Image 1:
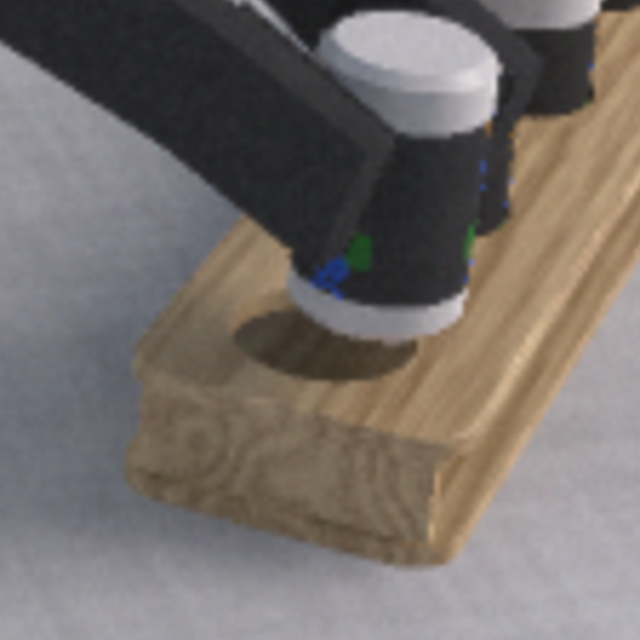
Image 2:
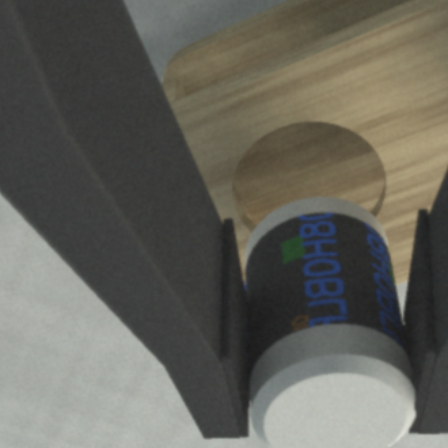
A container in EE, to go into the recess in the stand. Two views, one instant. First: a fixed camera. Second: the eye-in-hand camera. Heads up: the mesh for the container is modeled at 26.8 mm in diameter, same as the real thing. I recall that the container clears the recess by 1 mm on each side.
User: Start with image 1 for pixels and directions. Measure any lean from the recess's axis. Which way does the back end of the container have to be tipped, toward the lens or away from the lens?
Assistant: Toward the lens
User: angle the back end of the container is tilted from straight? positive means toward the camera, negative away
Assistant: -2°
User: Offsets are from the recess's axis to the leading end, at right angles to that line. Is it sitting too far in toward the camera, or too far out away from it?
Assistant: Too far in toward the camera
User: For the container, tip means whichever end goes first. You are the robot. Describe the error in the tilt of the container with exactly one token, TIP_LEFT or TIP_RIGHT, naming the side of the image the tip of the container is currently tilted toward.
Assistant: TIP_LEFT
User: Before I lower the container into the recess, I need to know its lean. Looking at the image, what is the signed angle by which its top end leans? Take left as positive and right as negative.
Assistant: -2°
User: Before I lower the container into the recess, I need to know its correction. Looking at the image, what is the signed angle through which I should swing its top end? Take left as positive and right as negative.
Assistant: 2°
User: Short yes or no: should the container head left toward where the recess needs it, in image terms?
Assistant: Yes
